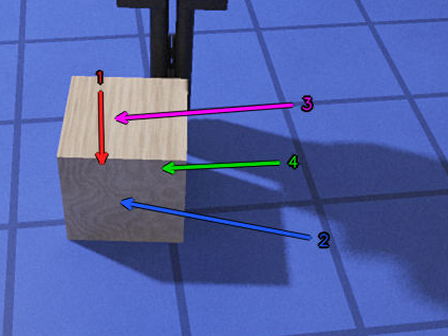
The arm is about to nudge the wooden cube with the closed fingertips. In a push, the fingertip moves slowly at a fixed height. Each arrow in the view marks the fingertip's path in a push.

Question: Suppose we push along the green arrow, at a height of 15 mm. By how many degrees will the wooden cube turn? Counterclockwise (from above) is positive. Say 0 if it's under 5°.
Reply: 0
